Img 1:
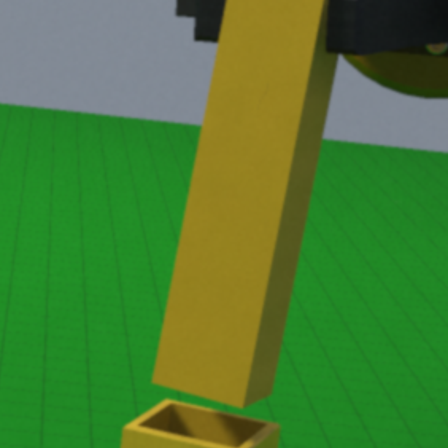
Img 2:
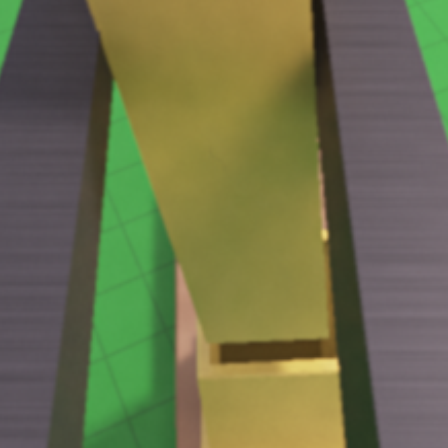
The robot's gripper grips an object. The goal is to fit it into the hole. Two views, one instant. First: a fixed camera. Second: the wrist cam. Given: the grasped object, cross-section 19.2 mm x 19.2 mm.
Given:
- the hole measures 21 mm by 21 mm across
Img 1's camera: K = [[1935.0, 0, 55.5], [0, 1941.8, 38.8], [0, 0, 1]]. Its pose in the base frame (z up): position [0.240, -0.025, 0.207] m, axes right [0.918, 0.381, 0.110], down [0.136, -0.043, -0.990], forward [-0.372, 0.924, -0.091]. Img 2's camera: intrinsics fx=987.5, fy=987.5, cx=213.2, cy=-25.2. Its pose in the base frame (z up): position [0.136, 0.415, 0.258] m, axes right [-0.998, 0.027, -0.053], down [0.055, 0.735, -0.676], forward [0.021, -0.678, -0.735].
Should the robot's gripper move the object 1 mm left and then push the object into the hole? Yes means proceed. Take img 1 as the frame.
No. Swing the object's back end 4° left and 3° to the near side, pivoting on its tip. Then make that move, and guide it straight in.
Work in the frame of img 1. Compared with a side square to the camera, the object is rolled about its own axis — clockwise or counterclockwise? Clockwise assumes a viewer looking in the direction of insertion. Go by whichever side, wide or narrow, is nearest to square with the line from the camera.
Clockwise
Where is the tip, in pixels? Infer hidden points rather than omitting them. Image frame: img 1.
(212, 388)
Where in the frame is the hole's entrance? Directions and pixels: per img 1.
(203, 424)
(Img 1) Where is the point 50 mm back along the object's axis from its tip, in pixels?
(260, 144)
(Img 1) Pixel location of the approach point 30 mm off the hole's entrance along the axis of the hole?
(220, 278)
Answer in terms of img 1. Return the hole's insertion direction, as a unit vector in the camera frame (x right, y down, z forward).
[-0.11, 0.99, 0.09]
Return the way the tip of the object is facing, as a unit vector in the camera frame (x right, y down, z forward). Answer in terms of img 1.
[-0.19, 0.98, 0.05]
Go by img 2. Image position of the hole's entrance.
(270, 299)
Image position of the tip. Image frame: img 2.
(264, 281)
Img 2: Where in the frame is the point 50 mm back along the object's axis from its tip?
(236, 127)
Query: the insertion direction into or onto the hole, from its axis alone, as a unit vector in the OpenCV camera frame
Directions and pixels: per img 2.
[0.05, 0.68, 0.73]
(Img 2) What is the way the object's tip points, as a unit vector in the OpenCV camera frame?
[0.11, 0.62, 0.78]
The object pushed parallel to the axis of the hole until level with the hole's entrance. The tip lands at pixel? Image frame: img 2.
(265, 301)
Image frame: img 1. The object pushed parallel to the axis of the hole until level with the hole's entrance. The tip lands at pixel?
(208, 425)
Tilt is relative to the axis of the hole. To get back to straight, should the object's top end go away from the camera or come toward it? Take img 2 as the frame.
Away
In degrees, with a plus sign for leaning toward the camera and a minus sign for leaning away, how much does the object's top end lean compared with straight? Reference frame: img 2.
+4°
